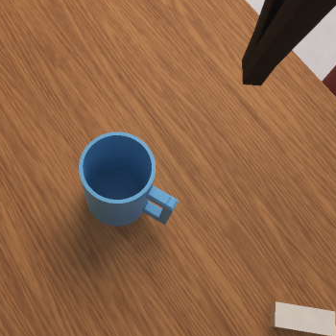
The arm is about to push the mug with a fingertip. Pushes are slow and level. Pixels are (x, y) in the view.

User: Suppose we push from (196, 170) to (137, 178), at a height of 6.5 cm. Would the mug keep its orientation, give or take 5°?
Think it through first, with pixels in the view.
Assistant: In the view, it goes mostly left.
The center of mass is at (122, 187). Projected to the push's height, it's at (122, 179).
The push's line passes through the center of mass.
Pushing left, through the center of mass, slides it with almost no turn.
Answer: Yes.
